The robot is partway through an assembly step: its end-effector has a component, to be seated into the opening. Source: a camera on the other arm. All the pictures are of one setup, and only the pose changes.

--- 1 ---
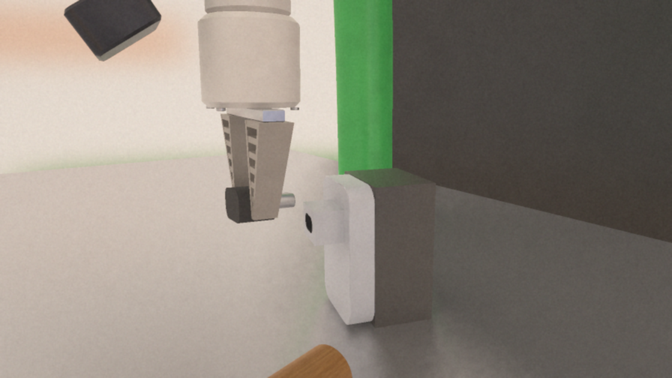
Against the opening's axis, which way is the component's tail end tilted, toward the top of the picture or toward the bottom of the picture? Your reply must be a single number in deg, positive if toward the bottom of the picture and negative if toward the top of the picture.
1
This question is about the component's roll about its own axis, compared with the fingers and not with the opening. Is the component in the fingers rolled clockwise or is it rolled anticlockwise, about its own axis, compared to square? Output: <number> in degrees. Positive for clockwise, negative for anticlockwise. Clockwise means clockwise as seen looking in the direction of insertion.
-8

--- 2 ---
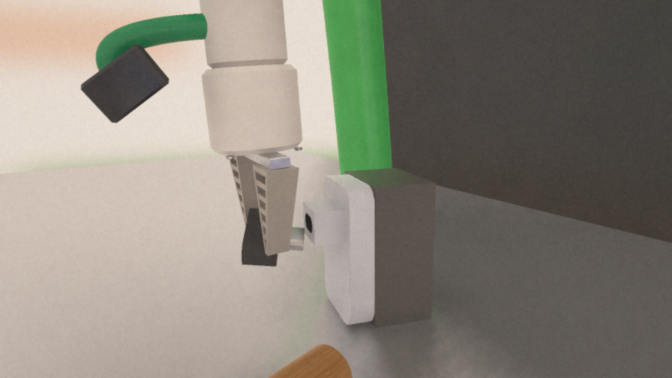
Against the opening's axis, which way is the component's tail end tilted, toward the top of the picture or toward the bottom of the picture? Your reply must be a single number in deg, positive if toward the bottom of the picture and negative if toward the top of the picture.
-10
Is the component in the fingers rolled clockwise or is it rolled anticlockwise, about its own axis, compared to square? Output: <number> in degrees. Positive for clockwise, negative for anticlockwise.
30

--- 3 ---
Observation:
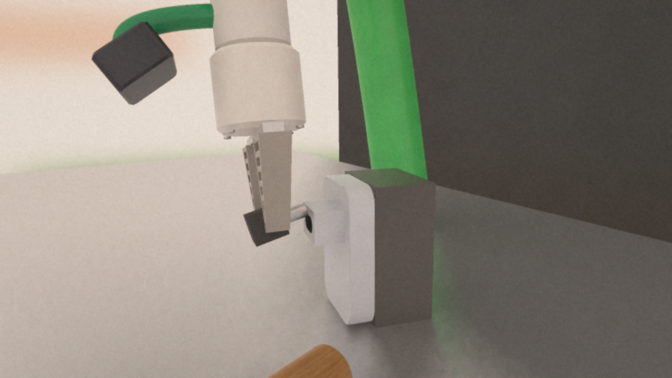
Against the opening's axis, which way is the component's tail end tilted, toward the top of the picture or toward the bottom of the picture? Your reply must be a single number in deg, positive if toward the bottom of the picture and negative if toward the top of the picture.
16
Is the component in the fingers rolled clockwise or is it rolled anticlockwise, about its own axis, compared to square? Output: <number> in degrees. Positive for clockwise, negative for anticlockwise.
0

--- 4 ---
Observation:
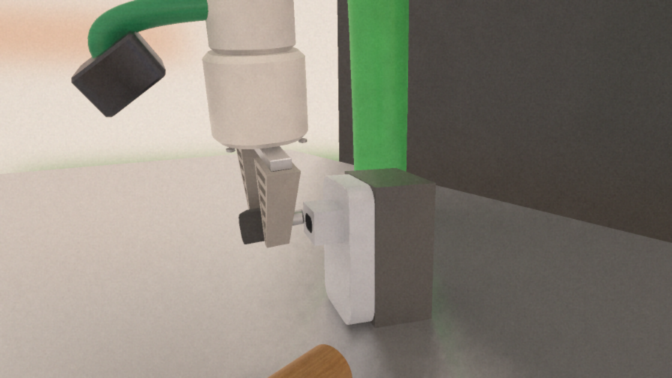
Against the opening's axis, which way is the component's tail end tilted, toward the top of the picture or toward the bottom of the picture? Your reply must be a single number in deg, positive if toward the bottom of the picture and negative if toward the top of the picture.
5
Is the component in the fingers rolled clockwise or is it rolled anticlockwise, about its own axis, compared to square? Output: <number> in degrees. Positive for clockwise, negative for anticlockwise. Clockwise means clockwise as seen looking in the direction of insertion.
-23

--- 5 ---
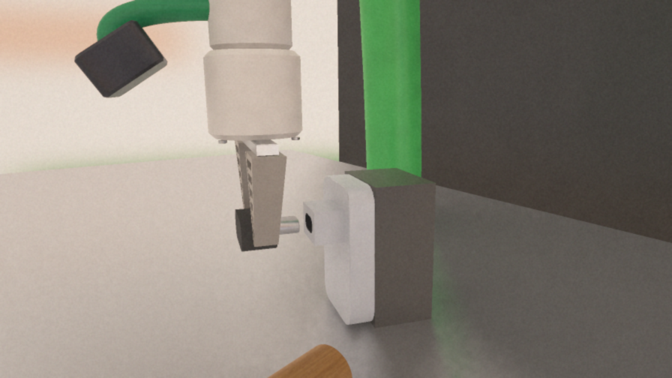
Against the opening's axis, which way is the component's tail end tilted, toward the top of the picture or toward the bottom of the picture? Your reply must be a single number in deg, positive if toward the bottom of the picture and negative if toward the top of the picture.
0
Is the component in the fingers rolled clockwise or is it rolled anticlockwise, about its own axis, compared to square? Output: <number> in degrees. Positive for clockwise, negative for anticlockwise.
0

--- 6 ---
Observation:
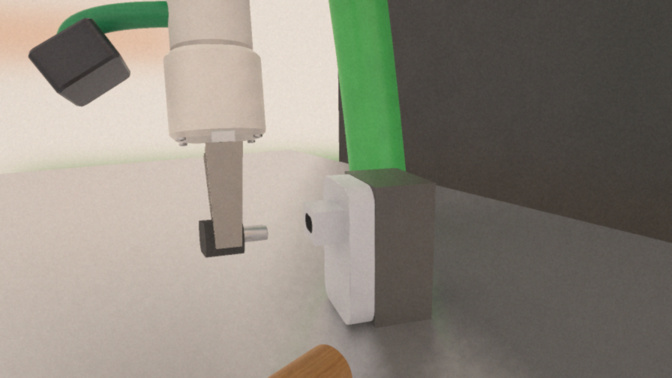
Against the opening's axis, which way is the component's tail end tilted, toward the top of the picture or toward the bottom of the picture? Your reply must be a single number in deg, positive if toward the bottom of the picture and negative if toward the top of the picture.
0
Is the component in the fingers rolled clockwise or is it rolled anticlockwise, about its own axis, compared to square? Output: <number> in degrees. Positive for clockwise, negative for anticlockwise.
0

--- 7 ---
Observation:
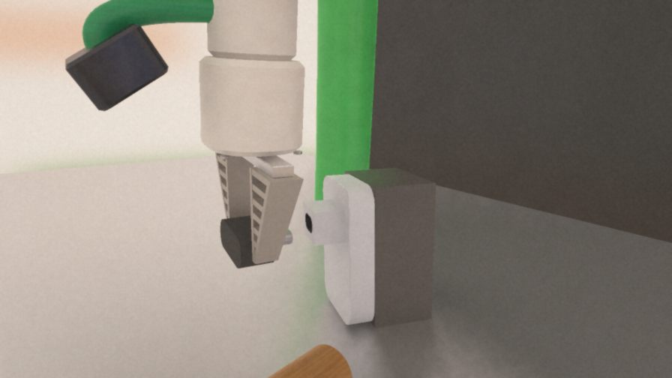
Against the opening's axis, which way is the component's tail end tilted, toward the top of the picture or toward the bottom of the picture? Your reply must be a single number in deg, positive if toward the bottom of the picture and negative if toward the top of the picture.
2
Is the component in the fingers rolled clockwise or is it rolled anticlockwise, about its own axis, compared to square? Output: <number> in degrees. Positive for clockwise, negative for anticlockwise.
3

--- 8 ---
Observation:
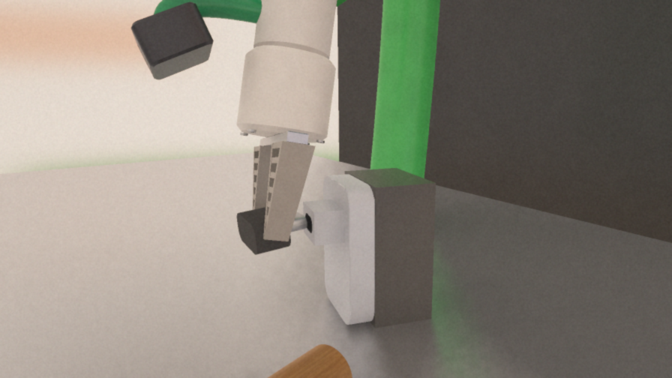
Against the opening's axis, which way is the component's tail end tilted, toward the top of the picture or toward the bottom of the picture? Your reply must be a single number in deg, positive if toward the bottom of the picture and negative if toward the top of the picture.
7
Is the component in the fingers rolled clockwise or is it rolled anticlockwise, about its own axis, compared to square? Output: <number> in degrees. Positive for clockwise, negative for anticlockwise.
9
